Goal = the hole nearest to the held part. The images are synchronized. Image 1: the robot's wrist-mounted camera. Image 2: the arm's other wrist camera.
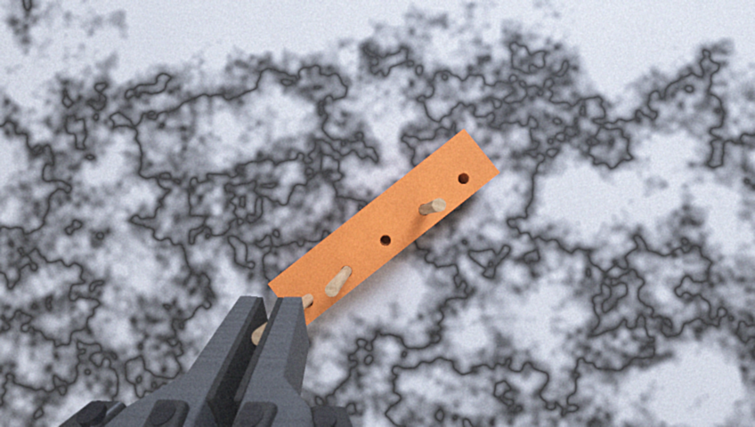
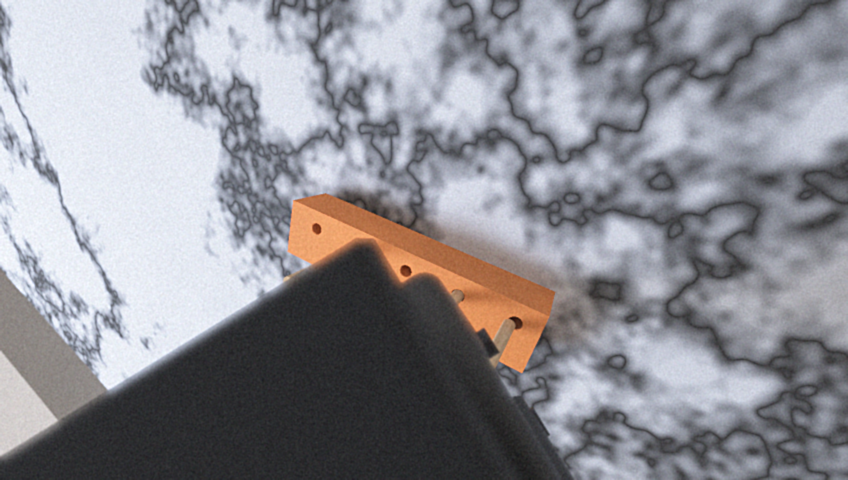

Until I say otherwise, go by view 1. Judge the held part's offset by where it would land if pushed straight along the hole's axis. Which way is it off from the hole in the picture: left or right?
Right
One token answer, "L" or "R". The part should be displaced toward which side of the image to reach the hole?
L
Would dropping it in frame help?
Yes
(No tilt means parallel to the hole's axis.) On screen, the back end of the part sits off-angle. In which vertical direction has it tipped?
Up
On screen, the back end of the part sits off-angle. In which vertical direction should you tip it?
Down
